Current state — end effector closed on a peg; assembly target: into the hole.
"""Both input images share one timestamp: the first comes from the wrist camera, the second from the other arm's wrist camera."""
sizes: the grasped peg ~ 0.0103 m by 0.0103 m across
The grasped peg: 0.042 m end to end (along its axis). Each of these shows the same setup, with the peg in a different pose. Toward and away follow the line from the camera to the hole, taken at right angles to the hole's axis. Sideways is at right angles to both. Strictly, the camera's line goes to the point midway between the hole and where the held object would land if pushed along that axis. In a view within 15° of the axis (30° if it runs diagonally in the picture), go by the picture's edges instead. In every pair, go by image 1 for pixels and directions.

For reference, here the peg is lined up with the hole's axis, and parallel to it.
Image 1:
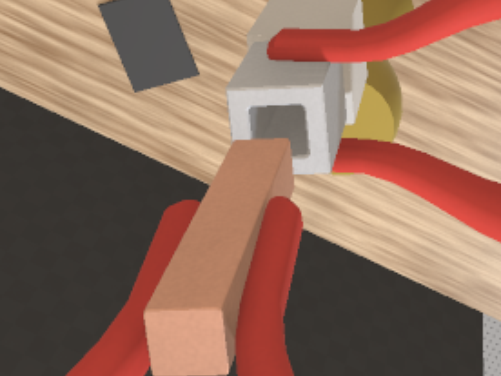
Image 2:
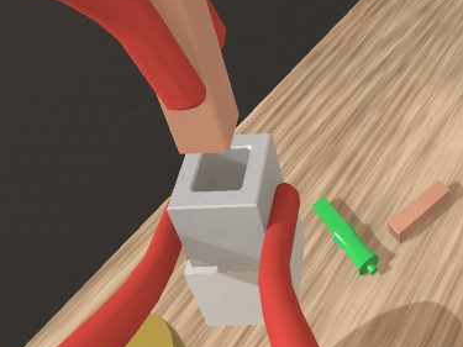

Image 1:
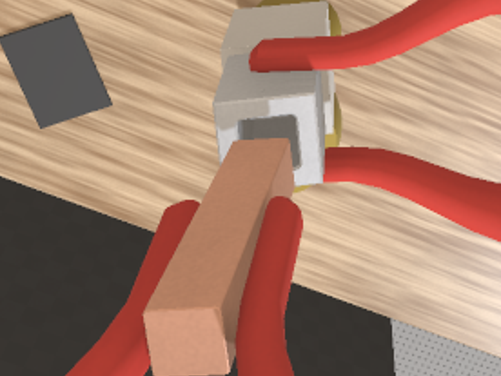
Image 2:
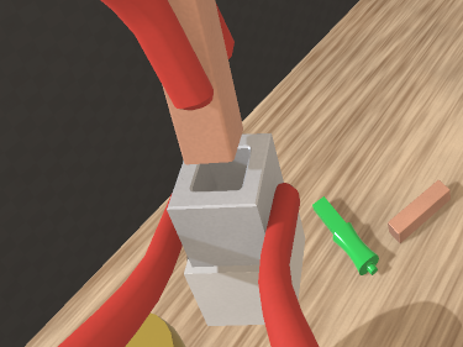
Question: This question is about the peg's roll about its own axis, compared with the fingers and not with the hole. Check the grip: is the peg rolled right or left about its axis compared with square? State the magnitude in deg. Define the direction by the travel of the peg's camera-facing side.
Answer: 1.1° left
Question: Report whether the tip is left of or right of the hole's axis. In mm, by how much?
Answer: 0 mm
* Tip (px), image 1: (264, 164)

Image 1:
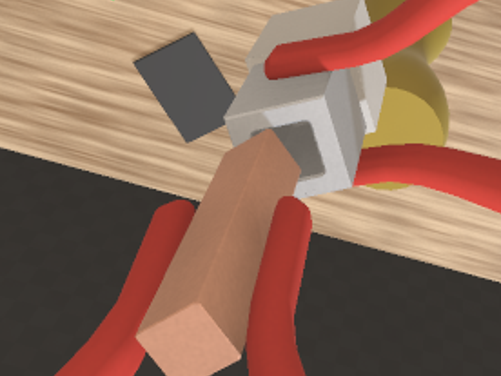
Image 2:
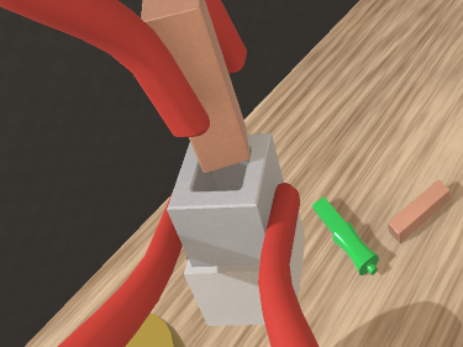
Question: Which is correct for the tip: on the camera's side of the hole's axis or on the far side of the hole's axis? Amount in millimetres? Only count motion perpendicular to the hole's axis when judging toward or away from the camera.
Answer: 3 mm to the far side
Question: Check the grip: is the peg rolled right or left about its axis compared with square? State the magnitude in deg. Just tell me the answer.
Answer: 28.4° left
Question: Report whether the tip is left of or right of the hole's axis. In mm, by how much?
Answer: 4 mm left
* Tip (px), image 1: (262, 162)
